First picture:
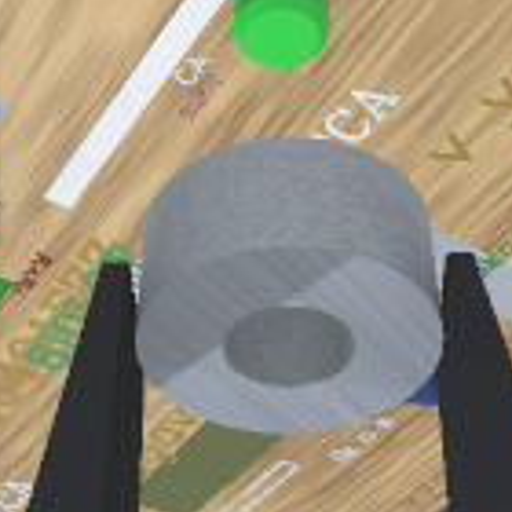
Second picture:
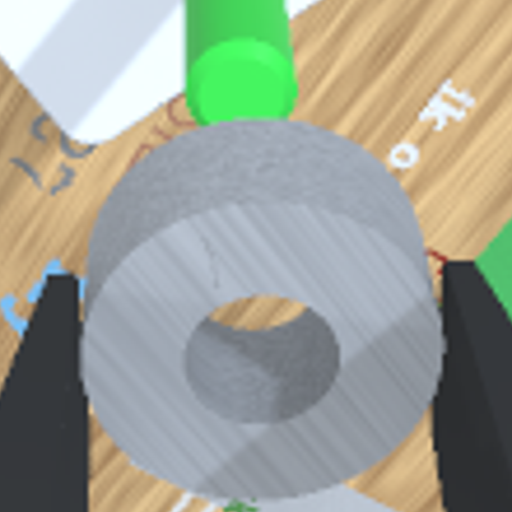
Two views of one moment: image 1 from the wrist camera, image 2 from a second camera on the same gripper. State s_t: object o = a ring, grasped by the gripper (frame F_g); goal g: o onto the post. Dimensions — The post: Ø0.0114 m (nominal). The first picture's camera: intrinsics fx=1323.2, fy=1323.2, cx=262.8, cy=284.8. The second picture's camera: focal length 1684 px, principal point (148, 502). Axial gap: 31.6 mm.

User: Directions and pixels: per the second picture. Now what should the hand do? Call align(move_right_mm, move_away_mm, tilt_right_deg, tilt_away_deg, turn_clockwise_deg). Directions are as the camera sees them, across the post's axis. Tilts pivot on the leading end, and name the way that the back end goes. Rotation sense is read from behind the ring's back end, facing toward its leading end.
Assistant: align(0.0, -0.2, 0, 0, 0)
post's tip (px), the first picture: (282, 39)
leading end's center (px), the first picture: (286, 238)
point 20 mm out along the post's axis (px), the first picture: (285, 159)
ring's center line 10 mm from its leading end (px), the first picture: (288, 316)
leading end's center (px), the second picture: (254, 269)
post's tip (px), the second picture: (241, 98)
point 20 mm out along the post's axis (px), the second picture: (249, 198)
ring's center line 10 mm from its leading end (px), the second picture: (259, 334)
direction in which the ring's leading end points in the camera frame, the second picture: [0.01, -0.64, 0.77]
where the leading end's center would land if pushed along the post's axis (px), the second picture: (241, 100)
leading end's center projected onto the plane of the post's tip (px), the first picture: (282, 37)

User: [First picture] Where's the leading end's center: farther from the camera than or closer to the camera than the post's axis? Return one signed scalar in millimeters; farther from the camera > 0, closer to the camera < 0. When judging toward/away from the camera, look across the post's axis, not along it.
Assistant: -0.2
